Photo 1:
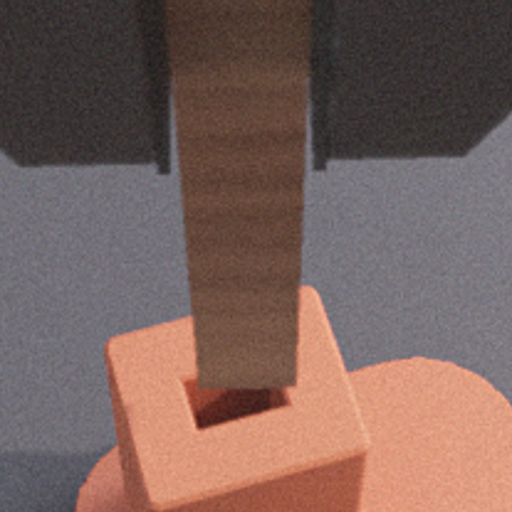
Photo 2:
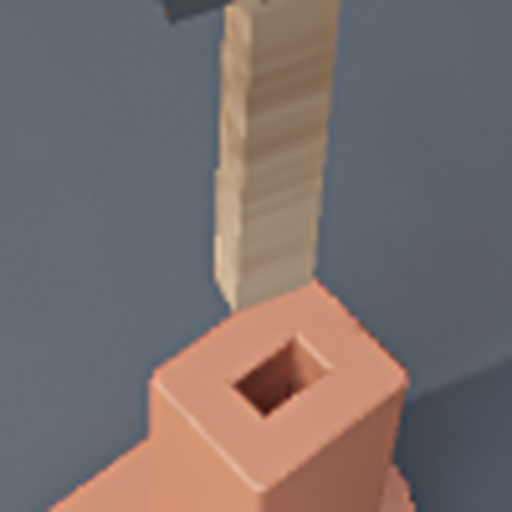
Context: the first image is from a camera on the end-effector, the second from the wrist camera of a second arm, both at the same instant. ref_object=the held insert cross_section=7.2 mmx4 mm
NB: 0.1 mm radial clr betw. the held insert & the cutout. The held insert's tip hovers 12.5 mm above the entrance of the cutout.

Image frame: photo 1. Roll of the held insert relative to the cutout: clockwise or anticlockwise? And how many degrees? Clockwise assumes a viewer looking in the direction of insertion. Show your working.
Across its tip, its midline runs from (197, 363) to (296, 361)
Matched to the cutout, that would run from (199, 375) to (293, 348)
So it's rolled about 15° clockwise
Final answer: clockwise, 15°

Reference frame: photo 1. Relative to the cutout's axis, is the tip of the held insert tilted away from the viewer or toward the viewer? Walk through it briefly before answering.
If it were straight, the held insert would be seen about 24° from end-on
It's seen about 22° from end-on
Its top leans 24 - 22 = 2° toward the viewer, so its tip points away from the viewer
Final answer: away

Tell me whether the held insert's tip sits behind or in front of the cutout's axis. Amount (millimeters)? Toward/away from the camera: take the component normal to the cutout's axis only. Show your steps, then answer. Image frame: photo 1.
Photo 1: tip at (246, 362), cutout at (234, 392)
Photo 2: tip at (263, 280), cutout at (280, 375)
Let g be the gap along the axis, d the offset away from photo 1's camera, and s the offset to the right in photo 1
s ≈ 1.0 mm
In photo 1 it looks 2.1 mm out along the axis: 0.4 g + 0.92 d - 0.01 s = 2.1
In photo 2 it looks 7.7 mm out along the axis: 0.47 g - 0.76 d - 0.45 s = 7.7
Solving: g = 12.4 mm, d = -3.1 mm
Final answer: in front, 3.1 mm

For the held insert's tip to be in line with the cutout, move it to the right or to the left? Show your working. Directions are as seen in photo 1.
Tip at (246, 362), cutout at (234, 392)
Gap along the axis ≈ 12.5 mm
Pushed straight in, it lands at (246, 428)
Its miss has a component of 12.2 px to the right
Scale that way ≈ 12.68 px/mm
Offset = 12.2 / 12.68 = 1.0 mm
Final answer: left

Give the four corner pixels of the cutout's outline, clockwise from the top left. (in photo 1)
(182, 380), (271, 355), (287, 404), (196, 429)

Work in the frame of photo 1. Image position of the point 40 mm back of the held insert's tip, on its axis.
(240, 87)

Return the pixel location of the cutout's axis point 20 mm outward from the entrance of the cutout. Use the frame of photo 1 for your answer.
(232, 277)

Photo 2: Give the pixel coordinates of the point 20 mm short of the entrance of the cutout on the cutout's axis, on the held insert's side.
(294, 259)

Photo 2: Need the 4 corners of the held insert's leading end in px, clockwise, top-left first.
(214, 277), (290, 247), (311, 284), (235, 314)

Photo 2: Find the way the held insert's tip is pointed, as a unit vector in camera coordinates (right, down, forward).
[-0.04, 0.55, 0.84]

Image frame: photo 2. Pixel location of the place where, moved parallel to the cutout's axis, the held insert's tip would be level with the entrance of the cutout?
(256, 351)
